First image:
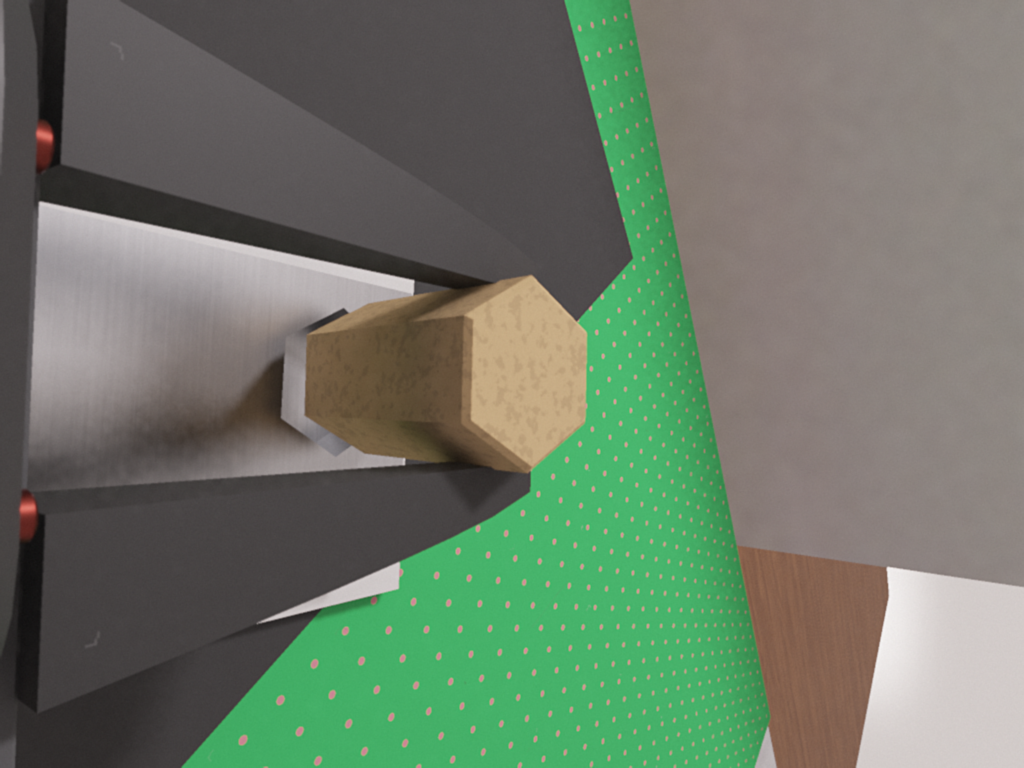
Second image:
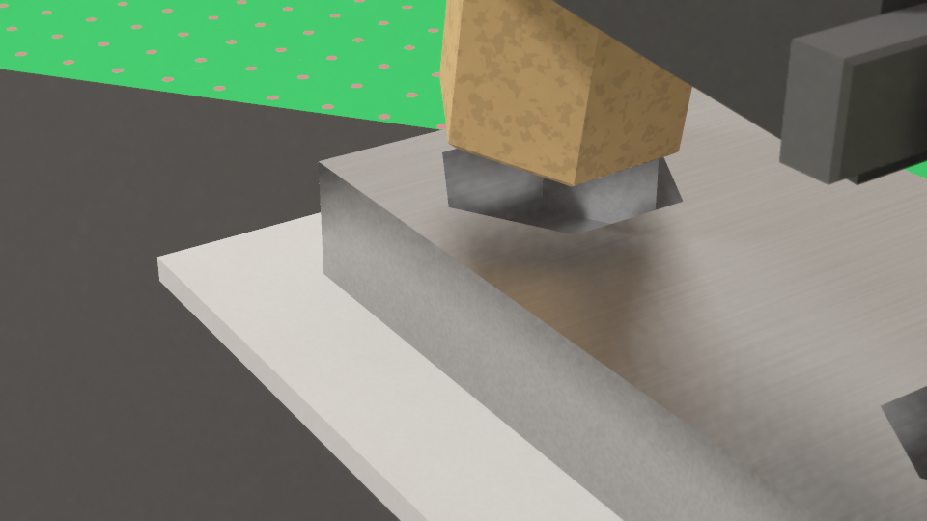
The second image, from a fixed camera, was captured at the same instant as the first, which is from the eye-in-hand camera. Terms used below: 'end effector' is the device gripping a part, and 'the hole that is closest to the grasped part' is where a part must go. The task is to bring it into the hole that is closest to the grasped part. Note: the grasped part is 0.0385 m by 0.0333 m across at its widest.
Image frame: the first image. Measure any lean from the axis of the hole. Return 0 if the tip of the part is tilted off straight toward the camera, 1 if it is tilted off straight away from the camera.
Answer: 1

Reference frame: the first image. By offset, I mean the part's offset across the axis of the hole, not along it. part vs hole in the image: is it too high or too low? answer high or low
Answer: high

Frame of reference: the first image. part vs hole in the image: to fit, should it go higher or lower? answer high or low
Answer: low

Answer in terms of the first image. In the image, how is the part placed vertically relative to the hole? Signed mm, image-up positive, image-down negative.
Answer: +1.0 mm
